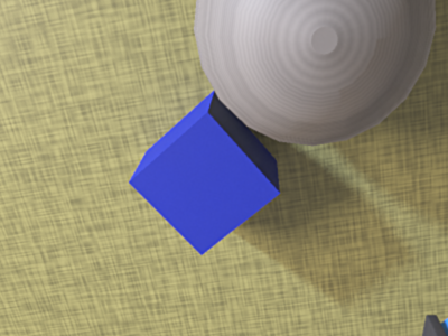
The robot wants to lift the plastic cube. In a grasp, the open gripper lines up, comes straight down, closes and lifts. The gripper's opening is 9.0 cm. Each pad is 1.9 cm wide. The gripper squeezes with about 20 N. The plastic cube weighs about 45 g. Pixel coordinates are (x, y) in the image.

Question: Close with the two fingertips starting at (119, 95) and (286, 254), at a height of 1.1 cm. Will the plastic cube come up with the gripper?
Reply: Yes.
